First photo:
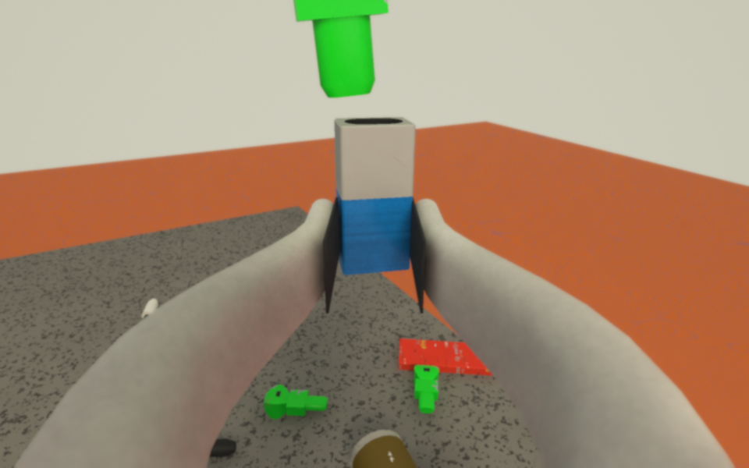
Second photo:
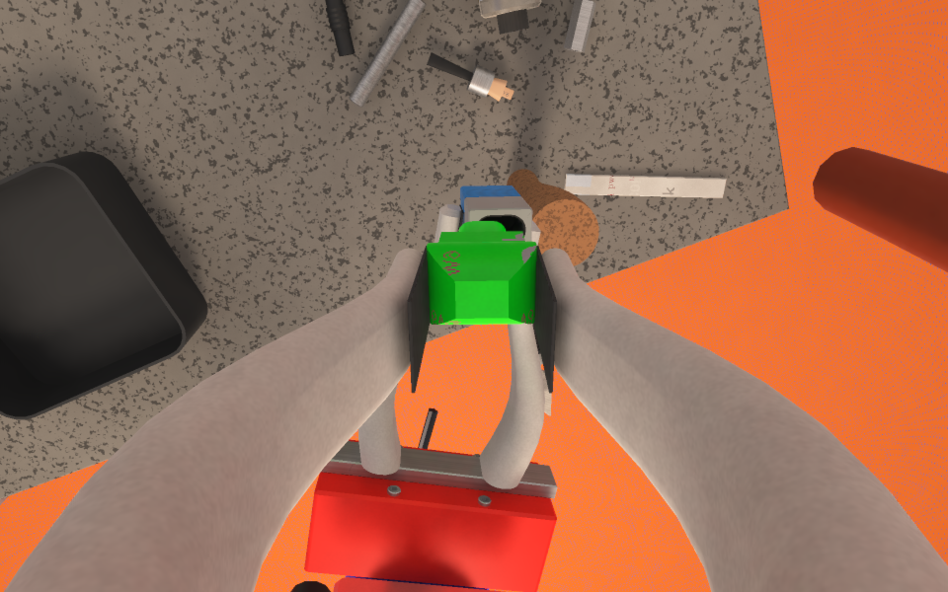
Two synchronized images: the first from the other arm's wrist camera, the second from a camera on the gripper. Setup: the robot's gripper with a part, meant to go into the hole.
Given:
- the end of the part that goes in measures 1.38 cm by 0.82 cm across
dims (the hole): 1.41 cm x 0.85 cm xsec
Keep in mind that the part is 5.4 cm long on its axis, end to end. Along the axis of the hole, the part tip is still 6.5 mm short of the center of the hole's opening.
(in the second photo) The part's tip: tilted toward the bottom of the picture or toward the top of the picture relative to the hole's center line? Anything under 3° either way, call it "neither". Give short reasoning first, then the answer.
Tip at (482, 232)
50 mm back along its center line: (482, 293)
If it were straight, that would be at (504, 291)
The difference has a component of 1.4 px toward the bottom of the picture
At about 4.57 px/mm, that's 1.4 / 4.57 = 0.3 mm
Its tail end leans asin(0.3 / 50) = 0° that way
So: neither
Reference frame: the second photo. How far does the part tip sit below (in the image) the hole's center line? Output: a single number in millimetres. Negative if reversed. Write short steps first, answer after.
Tip at (482, 232), hole at (500, 230)
Gap along the axis ≈ 6.5 mm
Pushed straight in, it lands at (479, 227)
Its miss has a component of 3.6 px toward the top of the picture
Scale that way ≈ 3.3 px/mm
Offset = 3.6 / 3.3 = 1.1 mm
So: -1.1
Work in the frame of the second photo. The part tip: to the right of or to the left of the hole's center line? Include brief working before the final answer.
Tip at (482, 232), hole at (500, 230)
Gap along the axis ≈ 6.5 mm
Pushed straight in, it lands at (479, 227)
Its miss has a component of 20.6 px left
Scale that way ≈ 3.36 px/mm
Offset = 20.6 / 3.36 = 6.1 mm
So: Left
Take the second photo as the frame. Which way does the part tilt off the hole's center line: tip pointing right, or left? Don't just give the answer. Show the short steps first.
Tip at (482, 232)
50 mm back along its center line: (482, 293)
If it were straight, that would be at (504, 291)
The difference has a component of 22.8 px left
At about 4.83 px/mm, that's 22.8 / 4.83 = 4.7 mm
Its tail end leans asin(4.7 / 50) = 5° that way, so its tip points right
So: Right
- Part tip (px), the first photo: (349, 94)
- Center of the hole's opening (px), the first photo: (373, 121)
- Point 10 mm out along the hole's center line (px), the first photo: (374, 80)
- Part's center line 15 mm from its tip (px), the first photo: (342, 29)
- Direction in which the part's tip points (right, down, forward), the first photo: [0.08, 0.91, 0.40]
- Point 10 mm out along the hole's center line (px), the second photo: (504, 239)
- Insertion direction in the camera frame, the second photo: [-0.08, -0.34, 0.94]
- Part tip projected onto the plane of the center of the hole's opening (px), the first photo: (349, 121)
